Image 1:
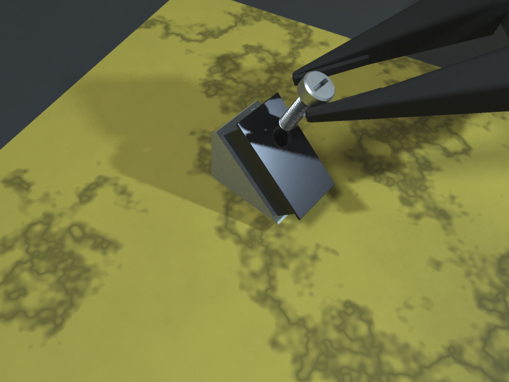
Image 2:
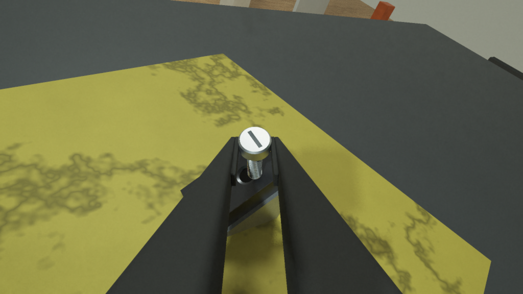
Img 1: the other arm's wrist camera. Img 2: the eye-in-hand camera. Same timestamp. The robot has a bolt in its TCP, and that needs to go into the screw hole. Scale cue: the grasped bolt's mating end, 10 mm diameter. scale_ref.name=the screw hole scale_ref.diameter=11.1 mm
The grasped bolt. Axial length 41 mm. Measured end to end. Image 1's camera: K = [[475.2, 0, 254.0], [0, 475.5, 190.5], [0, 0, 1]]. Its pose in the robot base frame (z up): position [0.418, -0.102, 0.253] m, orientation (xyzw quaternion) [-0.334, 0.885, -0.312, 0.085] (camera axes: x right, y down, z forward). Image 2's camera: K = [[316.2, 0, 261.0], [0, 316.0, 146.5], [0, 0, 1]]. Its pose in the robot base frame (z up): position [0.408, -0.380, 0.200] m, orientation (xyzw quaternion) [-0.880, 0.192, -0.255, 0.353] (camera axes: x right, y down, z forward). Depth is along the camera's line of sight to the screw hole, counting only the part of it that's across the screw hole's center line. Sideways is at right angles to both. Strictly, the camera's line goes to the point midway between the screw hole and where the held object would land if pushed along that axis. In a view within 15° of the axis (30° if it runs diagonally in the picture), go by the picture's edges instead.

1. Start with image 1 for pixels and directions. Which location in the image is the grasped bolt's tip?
(285, 124)
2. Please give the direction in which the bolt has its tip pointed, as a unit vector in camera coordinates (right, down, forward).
[-0.40, 0.39, 0.83]
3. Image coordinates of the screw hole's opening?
(282, 137)
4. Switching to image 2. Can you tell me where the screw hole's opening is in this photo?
(246, 174)
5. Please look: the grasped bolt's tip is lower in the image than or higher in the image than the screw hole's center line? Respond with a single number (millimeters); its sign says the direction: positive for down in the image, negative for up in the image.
1.2
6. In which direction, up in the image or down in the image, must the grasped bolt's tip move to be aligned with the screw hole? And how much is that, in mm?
1.2 mm up
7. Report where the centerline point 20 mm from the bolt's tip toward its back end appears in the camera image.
(254, 157)
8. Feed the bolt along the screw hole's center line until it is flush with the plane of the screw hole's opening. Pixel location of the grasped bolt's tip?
(256, 175)
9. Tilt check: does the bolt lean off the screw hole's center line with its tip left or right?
left
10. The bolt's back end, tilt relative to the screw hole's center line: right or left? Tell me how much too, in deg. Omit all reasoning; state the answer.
17° right
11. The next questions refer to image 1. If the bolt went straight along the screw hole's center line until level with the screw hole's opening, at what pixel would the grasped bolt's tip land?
(282, 125)
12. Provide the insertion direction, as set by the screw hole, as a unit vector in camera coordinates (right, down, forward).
[-0.54, 0.12, 0.84]
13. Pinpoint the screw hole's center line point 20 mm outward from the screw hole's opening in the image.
(302, 129)
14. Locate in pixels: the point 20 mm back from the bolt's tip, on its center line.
(301, 106)
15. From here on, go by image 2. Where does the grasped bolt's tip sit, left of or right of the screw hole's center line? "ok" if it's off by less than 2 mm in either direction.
right
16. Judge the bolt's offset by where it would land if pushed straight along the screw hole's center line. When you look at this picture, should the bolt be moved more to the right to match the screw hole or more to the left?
left
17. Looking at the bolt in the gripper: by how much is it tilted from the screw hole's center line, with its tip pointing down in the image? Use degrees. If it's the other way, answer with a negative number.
6
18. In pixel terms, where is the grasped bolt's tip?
(254, 173)
